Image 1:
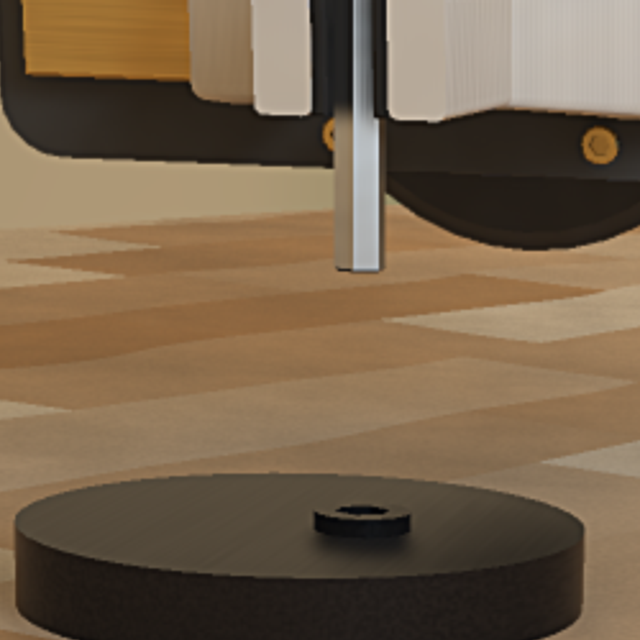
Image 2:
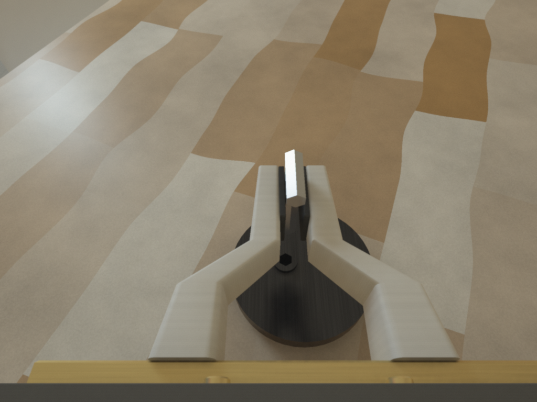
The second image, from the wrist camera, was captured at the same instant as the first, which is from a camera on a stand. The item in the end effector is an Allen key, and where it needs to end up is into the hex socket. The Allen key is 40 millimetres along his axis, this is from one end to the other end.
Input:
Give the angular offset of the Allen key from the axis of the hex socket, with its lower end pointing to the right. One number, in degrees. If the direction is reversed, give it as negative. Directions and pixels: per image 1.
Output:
1
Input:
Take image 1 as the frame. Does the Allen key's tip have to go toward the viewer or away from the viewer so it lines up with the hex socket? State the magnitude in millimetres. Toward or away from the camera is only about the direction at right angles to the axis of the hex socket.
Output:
toward, 0.3 mm
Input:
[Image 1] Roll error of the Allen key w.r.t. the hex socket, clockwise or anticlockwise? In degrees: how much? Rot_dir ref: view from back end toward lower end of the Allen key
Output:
0°
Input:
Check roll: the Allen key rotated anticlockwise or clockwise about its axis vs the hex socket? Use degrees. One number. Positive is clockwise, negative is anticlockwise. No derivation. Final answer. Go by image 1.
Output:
0
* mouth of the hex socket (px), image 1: [362, 510]
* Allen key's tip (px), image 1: [360, 270]
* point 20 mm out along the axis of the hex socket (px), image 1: [365, 336]
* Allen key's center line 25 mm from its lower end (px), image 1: [359, 43]
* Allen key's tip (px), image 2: [288, 228]
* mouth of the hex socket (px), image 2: [285, 259]
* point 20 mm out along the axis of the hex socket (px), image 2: [286, 237]
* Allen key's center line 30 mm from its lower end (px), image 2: [292, 179]
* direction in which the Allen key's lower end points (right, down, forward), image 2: [0.01, 0.57, 0.82]
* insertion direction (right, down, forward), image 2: [0.03, 0.58, 0.82]
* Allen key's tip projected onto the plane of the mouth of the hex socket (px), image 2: [287, 259]
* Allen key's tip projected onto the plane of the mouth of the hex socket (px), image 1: [356, 509]
